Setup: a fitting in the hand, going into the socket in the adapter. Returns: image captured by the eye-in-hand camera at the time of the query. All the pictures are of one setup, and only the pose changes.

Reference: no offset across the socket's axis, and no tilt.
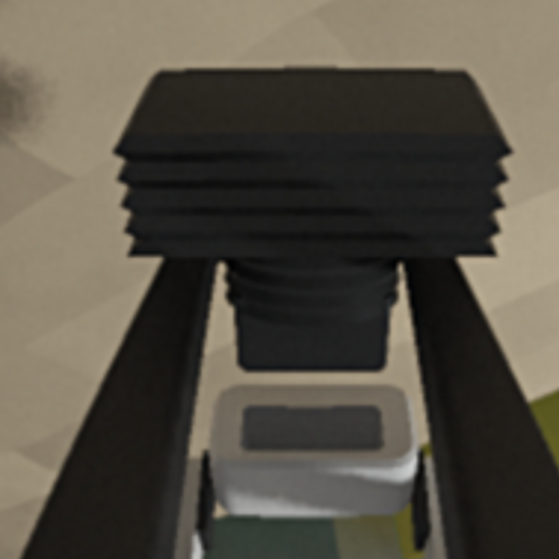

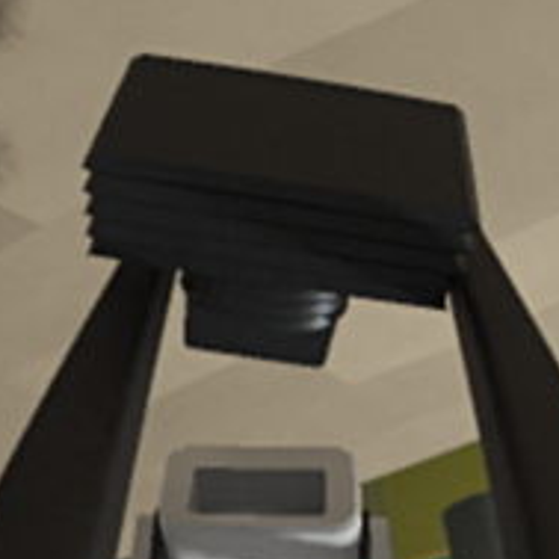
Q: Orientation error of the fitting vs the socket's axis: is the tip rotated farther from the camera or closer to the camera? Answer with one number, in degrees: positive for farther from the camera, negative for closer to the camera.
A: 13

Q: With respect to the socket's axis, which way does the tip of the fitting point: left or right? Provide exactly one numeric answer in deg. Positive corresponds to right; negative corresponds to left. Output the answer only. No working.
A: -8

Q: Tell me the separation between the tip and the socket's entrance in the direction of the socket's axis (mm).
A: 31.6 mm

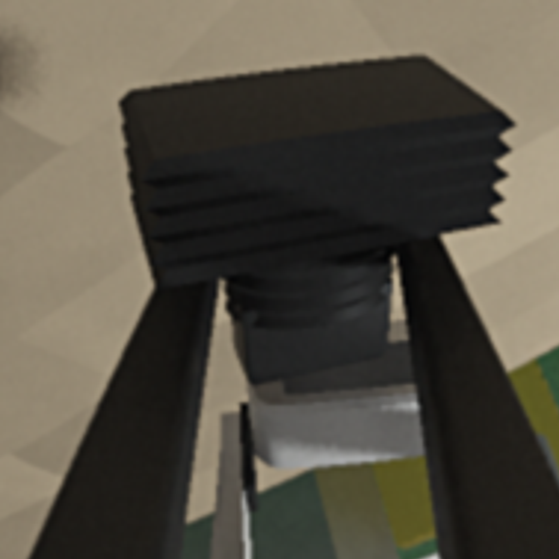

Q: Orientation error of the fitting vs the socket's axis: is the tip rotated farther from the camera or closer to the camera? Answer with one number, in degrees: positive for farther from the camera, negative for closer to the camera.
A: 0

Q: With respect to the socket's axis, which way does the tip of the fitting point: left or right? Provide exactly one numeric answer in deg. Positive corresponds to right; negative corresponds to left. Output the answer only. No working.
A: -2

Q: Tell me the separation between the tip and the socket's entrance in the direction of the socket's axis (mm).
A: 4.9 mm

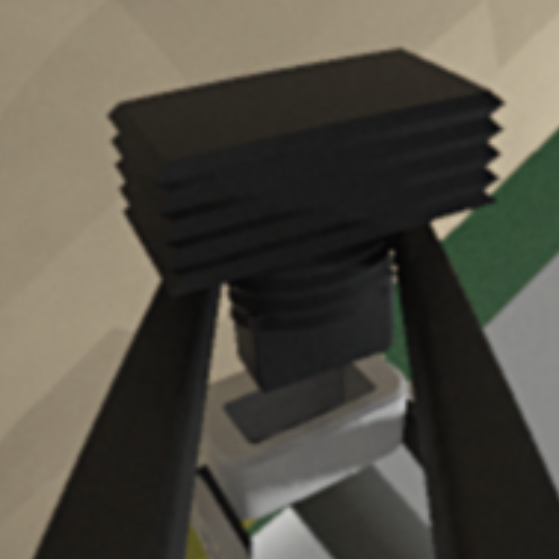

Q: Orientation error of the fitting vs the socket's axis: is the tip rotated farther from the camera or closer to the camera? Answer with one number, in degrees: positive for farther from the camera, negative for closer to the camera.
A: -2

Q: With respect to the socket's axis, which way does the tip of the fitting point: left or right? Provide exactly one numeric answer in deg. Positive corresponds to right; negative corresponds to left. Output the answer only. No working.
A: 2

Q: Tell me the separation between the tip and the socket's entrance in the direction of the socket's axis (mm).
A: 10.4 mm

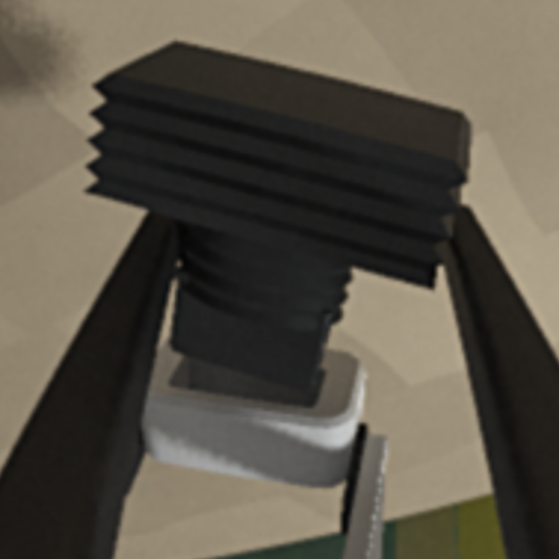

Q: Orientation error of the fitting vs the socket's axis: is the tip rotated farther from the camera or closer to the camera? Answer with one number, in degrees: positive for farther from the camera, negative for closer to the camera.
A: 1

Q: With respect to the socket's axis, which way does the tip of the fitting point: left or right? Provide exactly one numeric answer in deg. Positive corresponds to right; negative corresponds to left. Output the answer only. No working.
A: -10

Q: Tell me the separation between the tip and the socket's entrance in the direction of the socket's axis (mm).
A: 6.3 mm

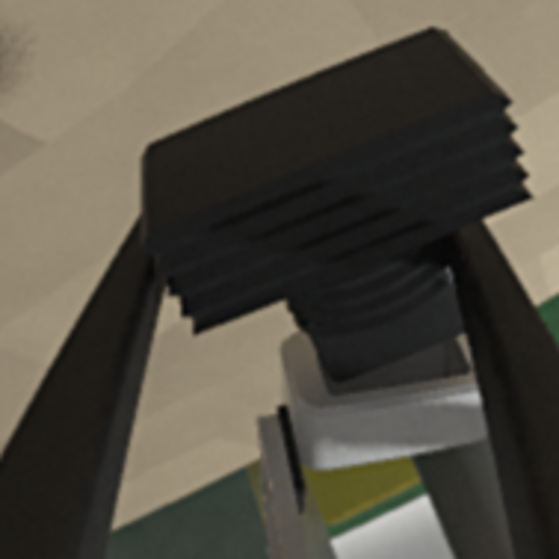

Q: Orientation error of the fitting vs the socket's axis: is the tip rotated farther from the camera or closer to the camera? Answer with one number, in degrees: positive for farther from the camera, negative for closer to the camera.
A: 8

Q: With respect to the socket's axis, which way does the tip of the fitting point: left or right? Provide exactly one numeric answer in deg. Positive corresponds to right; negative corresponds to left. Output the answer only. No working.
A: 19

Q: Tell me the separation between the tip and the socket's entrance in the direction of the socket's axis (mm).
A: 5.2 mm

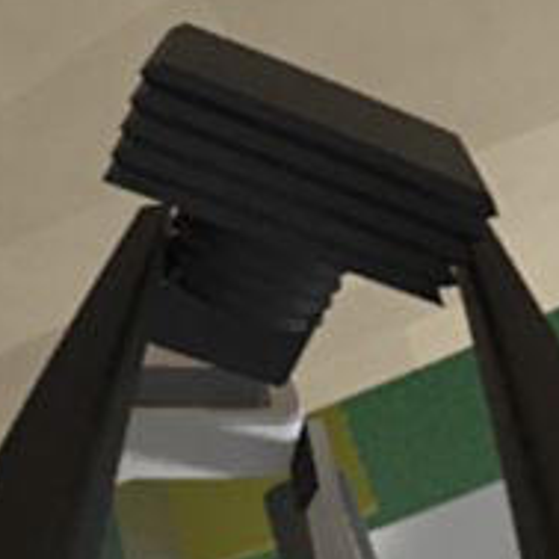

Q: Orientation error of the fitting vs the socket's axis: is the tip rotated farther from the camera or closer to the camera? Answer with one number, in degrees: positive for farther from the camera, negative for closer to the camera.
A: -3

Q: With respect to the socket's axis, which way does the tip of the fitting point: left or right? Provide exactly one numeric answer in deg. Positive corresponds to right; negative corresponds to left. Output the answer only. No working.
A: -12

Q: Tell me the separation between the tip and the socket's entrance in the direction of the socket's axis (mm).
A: 16.0 mm

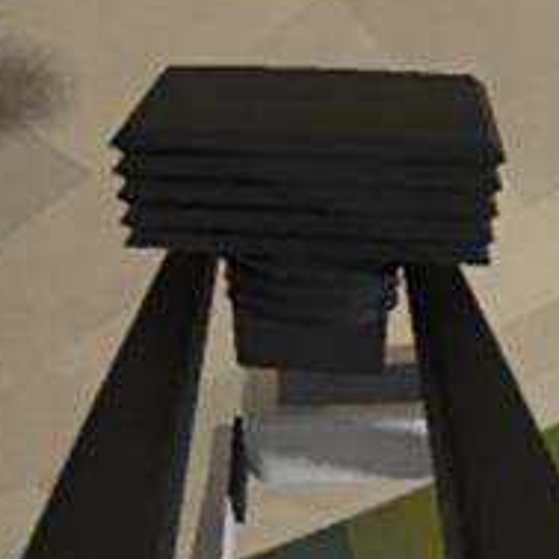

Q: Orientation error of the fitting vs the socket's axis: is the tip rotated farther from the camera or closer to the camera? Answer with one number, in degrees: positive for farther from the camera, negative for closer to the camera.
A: 5

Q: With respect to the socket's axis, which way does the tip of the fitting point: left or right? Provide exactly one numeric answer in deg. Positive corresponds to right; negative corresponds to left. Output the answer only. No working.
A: -2

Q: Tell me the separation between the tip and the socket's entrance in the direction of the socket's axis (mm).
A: 7.9 mm
